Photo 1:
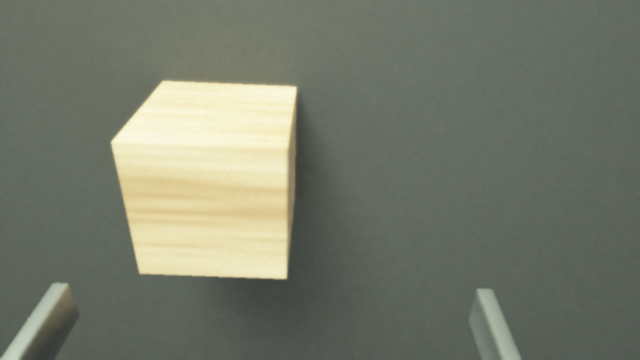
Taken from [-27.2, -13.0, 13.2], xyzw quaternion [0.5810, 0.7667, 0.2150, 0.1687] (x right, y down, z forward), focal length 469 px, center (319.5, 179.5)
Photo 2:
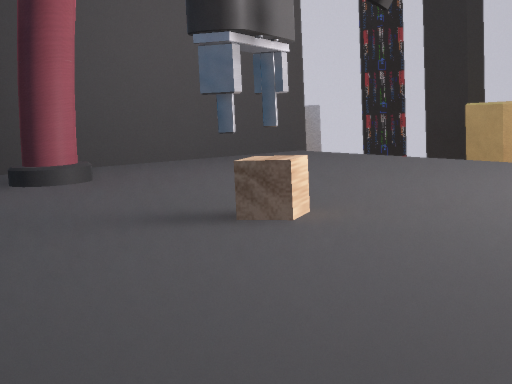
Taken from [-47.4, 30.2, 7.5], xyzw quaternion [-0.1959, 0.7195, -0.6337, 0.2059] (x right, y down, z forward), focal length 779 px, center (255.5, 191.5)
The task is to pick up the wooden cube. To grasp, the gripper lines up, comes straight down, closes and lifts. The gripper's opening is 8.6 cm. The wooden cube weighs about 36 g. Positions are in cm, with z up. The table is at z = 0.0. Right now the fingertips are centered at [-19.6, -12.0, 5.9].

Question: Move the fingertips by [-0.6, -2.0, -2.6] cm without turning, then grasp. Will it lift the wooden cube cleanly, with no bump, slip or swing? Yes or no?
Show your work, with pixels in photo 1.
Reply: Open fingertips: [41, 189] and [382, 194]
Their height above the table: 3.3 cm
Way in: clear.
The fingers overlap it by 0.6 cm from their tips.
Width at the pads: 3.8 cm
Once gripped, the pads press on it head-on.
Weight: about 36 g
Center of mass: [221, 175], 0.3 cm horizontally from the middle of where it's gripped
The pads can hold that.
Answer: Yes

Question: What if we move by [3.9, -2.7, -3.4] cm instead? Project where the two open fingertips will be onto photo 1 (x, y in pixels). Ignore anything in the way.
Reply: [36, 287] and [309, 290]
